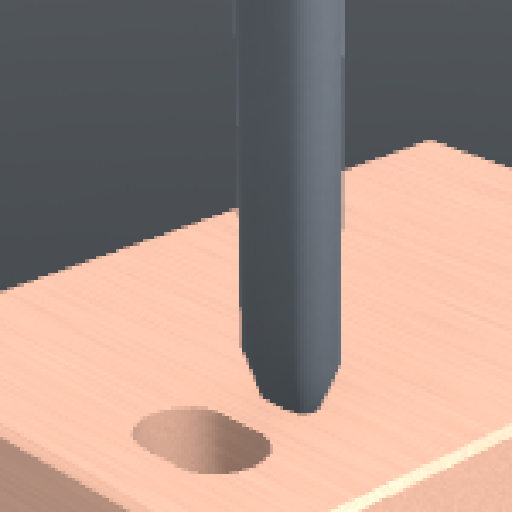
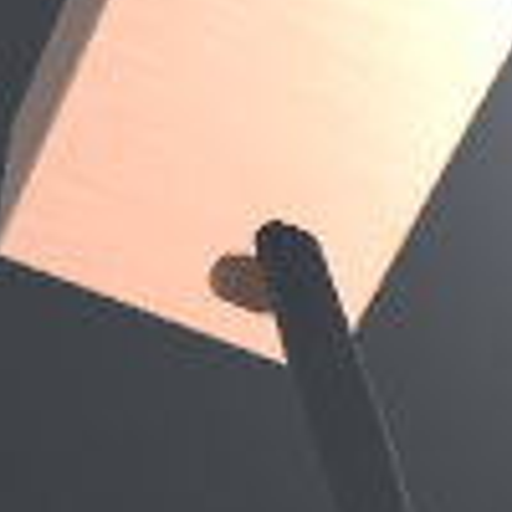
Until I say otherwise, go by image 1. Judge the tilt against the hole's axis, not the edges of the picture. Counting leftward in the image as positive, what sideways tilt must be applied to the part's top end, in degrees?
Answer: 3°
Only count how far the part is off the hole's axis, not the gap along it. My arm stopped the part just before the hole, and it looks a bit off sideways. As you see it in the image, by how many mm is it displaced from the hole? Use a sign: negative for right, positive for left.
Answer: -6.9 mm
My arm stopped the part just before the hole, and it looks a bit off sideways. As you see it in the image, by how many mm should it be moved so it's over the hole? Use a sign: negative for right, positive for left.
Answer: +6.9 mm
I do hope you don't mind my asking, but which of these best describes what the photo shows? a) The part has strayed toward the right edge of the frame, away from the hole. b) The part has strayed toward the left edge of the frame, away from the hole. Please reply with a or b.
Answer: a
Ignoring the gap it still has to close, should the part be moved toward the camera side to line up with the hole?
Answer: Yes
